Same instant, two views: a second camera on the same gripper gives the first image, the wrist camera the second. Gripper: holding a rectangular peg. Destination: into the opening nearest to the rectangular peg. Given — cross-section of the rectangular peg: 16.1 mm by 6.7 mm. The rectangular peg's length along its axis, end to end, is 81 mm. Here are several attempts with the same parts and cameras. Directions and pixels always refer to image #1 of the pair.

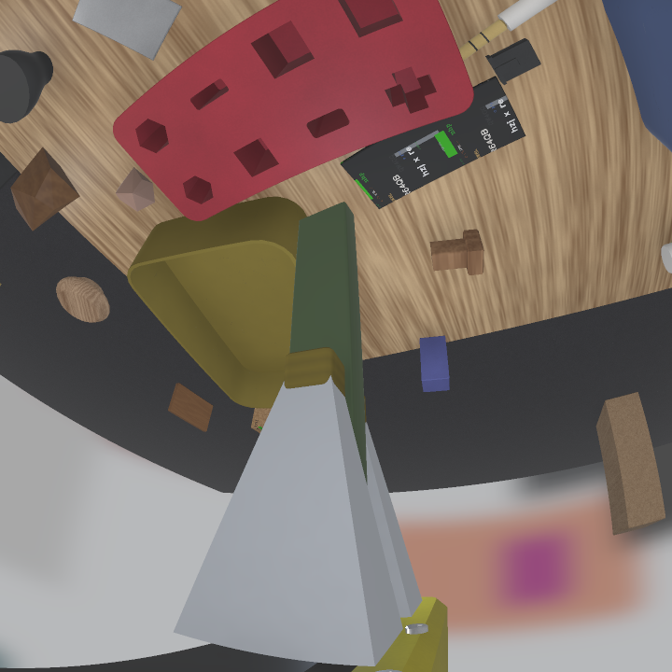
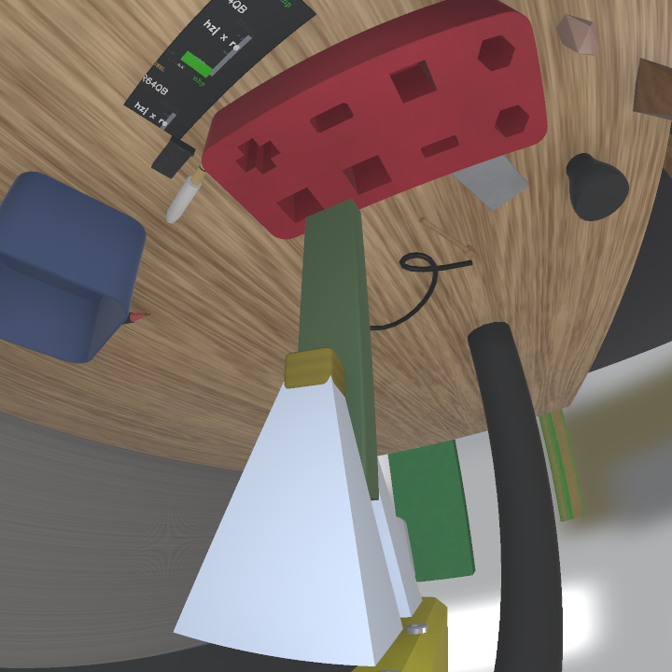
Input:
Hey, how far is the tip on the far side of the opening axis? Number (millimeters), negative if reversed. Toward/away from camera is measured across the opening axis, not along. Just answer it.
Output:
2.7

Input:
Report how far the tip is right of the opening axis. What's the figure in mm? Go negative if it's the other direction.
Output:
6.6
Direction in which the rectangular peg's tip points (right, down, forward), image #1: [0.00, -0.84, 0.54]
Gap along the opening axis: 67.5 mm

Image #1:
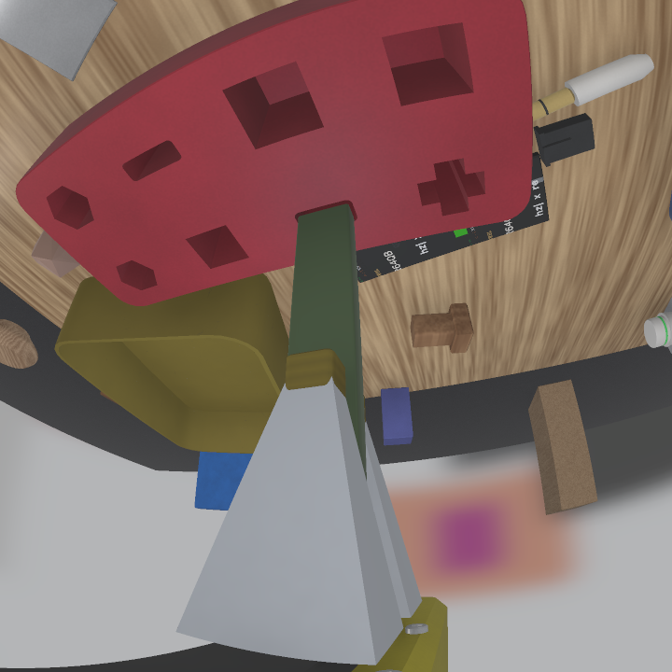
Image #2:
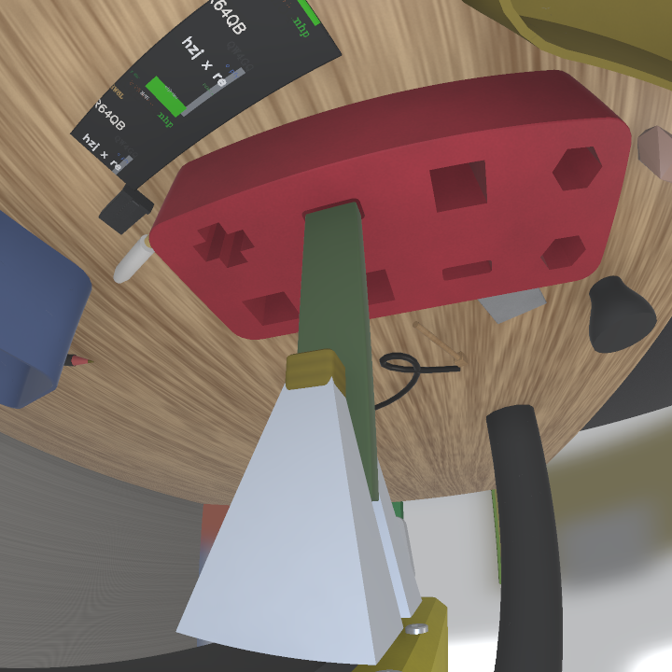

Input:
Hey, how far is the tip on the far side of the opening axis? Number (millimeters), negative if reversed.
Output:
0.0

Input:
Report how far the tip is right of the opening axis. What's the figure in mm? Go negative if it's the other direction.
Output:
0.0
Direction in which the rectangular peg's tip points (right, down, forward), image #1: [0.00, -0.84, 0.54]
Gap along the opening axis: 0.4 mm

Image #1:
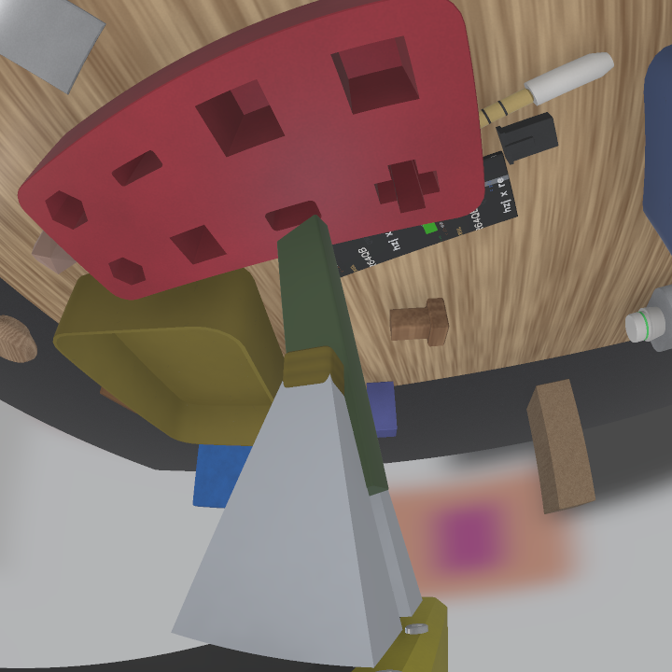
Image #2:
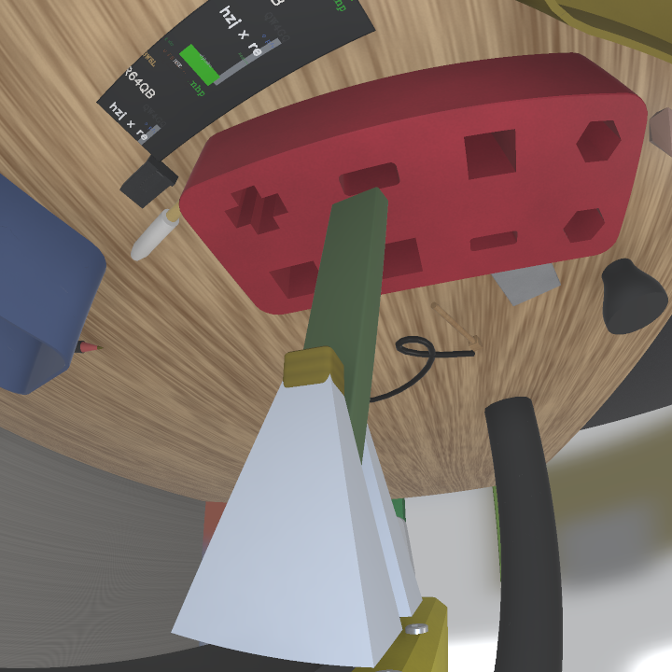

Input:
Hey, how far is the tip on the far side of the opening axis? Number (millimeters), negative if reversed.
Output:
-1.8

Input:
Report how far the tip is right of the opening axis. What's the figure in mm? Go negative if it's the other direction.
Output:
3.4
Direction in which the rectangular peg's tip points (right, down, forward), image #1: [-0.15, -0.77, 0.62]
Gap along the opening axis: 10.6 mm
